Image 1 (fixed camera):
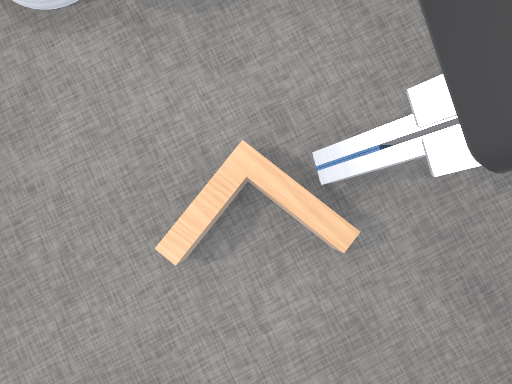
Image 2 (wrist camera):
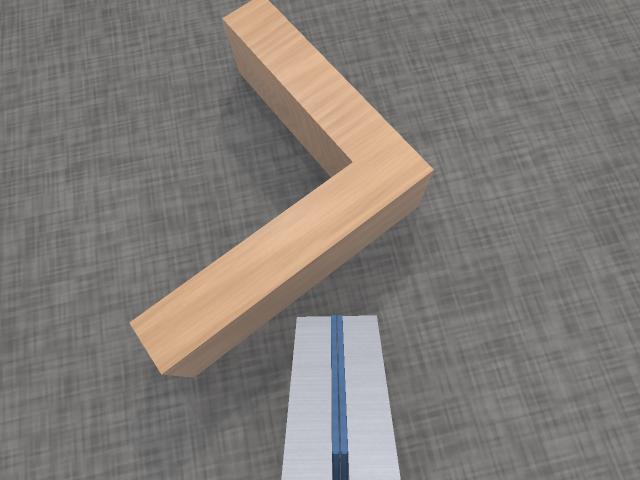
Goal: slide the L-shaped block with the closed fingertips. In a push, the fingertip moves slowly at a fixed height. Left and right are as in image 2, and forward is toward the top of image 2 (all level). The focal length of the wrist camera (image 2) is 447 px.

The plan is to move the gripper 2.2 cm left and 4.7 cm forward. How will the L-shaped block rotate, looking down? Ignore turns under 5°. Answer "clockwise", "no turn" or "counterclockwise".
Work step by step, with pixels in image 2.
The push goes from [337, 347] to [260, 182].
In image 2, it goes mostly up.
The center of mass is at [299, 183].
The push's line passes left of the center of mass.
Pushing up, left of the center of mass, turns it clockwise.
Answer: clockwise

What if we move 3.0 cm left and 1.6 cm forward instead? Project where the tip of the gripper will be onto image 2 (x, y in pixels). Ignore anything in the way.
[223, 287]
